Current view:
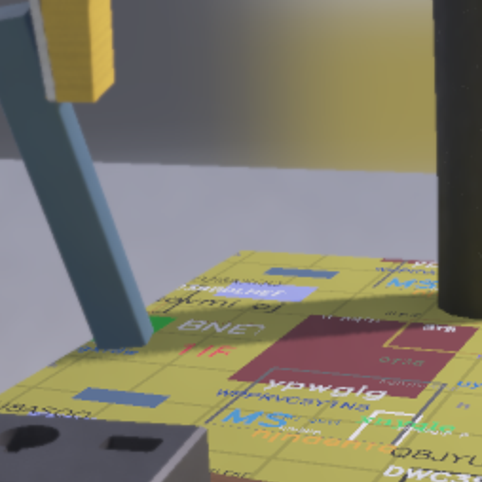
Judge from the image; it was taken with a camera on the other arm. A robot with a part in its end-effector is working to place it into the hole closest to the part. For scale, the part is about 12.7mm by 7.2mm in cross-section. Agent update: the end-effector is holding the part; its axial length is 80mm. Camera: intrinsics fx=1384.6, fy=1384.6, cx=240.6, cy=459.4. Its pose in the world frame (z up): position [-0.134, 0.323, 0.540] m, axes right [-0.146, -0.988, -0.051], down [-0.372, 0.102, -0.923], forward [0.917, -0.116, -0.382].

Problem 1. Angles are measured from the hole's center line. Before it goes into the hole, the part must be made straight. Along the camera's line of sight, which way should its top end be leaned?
Away from the camera

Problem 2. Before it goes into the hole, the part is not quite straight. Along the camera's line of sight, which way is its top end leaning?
Toward the camera

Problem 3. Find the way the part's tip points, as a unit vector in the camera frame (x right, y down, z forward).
[0.26, 0.76, 0.60]

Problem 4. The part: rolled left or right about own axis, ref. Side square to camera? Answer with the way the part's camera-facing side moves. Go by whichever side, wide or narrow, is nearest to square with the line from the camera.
left

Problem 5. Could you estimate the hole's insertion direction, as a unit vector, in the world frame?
[0.00, 0.00, -1.00]

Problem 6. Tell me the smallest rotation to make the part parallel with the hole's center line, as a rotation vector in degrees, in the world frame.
[14, 13, 0]

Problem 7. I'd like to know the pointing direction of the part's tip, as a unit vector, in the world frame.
[0.23, -0.25, -0.94]

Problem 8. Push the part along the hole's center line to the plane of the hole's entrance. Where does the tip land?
(134, 444)

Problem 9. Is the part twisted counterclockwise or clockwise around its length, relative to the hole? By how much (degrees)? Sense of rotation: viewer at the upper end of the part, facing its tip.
0°

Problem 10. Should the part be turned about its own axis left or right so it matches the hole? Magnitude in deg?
0°

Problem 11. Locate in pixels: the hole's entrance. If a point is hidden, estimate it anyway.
(131, 443)

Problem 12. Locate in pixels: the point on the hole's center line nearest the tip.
(121, 339)

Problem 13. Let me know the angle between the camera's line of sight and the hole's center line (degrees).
69°

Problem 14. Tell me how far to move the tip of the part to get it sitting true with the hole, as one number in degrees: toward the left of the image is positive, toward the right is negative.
14°

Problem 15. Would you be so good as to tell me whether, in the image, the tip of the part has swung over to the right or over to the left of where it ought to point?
It has swung 14° over to the right.

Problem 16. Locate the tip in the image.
(125, 339)

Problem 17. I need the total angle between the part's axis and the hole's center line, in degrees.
20°
